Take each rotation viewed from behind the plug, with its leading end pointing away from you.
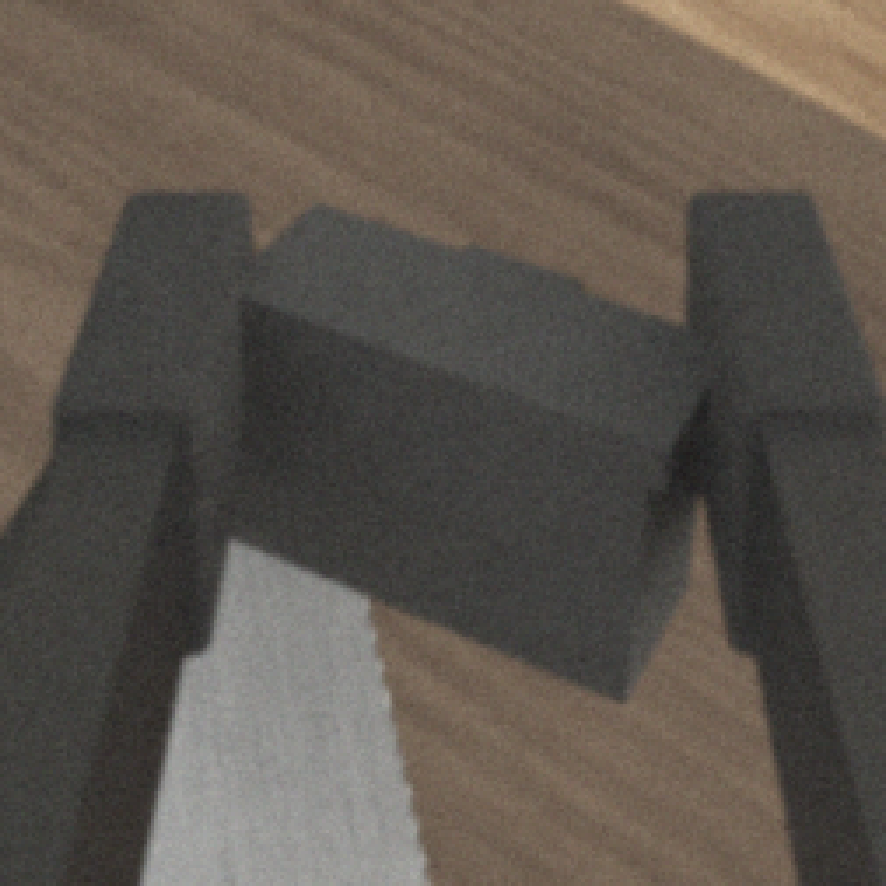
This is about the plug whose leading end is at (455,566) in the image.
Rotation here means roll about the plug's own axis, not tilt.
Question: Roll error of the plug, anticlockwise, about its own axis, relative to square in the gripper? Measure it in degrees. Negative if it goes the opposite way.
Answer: -26
